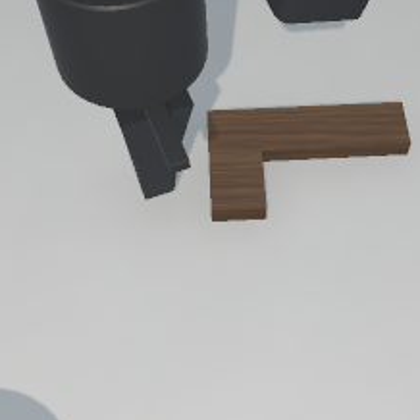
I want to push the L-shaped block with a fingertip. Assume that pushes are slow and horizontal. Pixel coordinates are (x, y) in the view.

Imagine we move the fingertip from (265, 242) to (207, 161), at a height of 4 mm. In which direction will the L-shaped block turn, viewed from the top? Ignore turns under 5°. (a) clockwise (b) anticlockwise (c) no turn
a
